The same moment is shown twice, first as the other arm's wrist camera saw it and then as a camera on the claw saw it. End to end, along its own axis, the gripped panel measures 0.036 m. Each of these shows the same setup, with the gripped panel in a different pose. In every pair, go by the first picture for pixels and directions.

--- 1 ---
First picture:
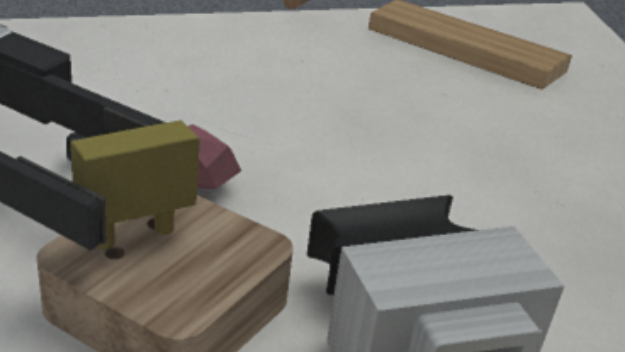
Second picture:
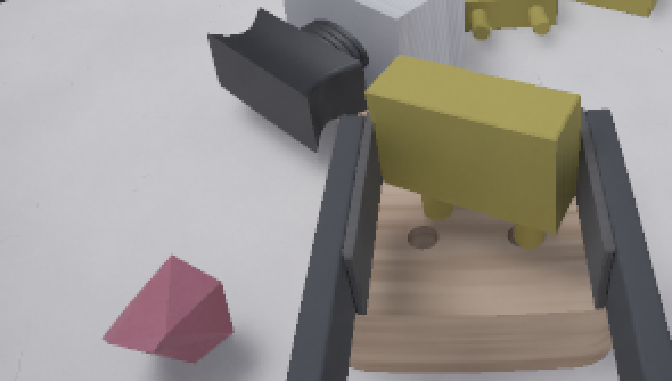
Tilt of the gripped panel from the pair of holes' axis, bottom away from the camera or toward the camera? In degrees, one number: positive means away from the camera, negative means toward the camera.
-3

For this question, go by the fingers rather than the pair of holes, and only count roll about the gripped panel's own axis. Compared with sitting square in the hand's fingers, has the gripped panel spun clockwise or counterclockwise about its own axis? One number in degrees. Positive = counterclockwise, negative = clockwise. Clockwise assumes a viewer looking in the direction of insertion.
-26

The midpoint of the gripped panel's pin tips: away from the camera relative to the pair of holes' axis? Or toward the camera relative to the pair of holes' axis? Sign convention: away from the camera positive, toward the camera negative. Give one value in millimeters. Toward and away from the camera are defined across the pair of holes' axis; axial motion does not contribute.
-2.6

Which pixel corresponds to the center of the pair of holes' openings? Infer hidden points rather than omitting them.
[136, 238]

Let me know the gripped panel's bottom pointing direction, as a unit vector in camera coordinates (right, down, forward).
[-0.01, 0.80, 0.60]

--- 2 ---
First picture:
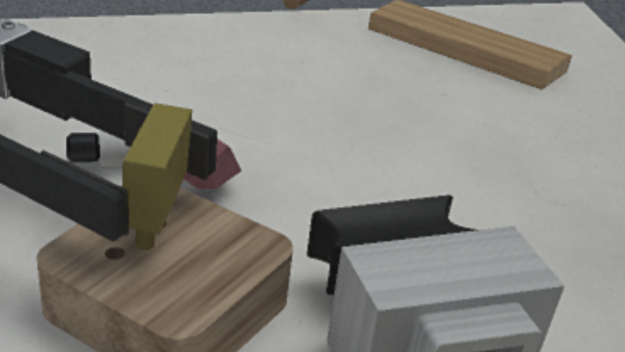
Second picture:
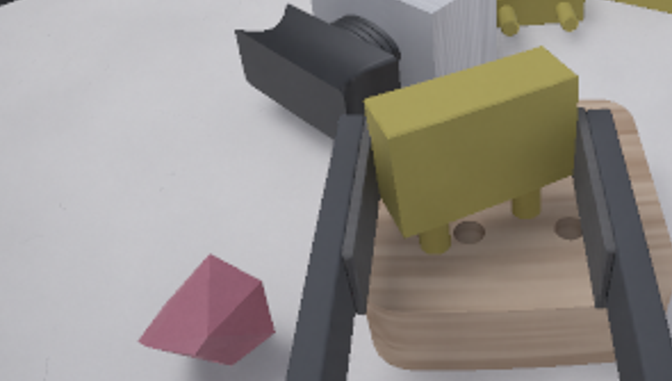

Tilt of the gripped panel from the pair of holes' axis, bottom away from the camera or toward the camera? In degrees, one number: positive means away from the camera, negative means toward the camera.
0

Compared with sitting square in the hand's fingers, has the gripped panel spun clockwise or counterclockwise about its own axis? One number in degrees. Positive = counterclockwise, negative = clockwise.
25

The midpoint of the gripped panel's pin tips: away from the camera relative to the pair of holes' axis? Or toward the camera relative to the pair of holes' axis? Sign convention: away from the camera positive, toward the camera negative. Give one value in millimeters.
5.5

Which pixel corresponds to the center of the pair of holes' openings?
[136, 238]

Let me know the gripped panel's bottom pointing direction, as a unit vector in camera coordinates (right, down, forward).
[-0.04, 0.76, 0.64]

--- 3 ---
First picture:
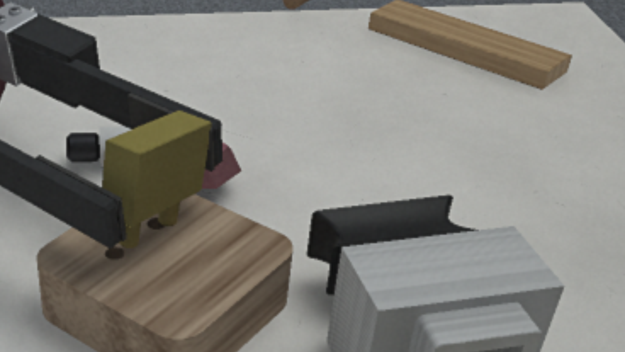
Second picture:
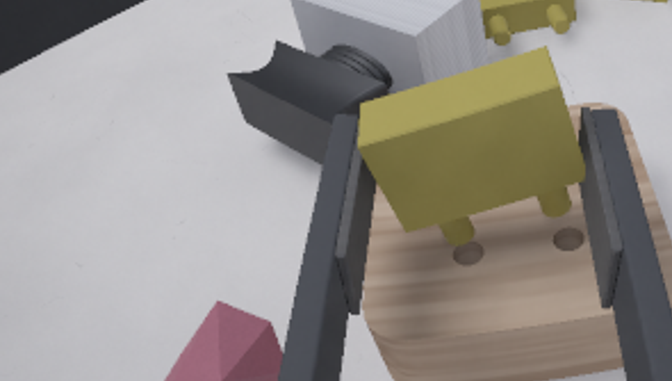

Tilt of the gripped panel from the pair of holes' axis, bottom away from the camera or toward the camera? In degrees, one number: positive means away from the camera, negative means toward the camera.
-7

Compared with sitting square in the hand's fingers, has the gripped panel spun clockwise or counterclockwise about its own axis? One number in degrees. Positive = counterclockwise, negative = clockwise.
5

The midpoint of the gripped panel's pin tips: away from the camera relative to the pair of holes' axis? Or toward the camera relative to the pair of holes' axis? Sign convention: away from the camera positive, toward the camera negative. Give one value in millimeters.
-1.9

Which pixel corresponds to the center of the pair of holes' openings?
[136, 238]

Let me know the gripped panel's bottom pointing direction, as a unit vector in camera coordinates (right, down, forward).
[-0.10, 0.84, 0.53]
